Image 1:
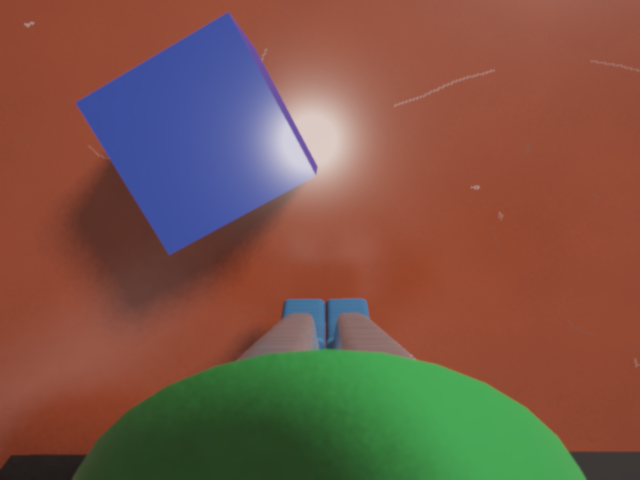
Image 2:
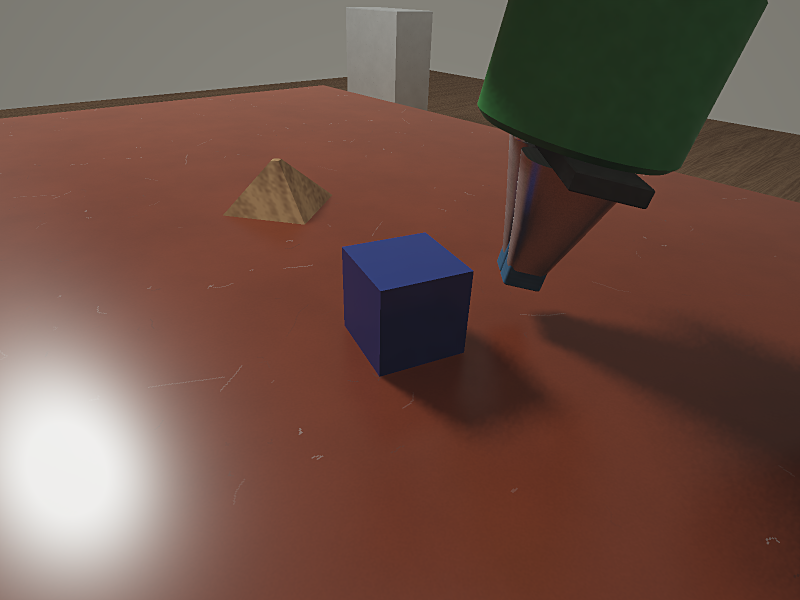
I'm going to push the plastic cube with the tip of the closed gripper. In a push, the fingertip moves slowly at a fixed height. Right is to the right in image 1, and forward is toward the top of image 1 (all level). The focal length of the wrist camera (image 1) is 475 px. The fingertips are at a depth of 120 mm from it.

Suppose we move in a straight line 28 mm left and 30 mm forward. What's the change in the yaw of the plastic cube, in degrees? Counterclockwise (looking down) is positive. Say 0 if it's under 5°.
-28
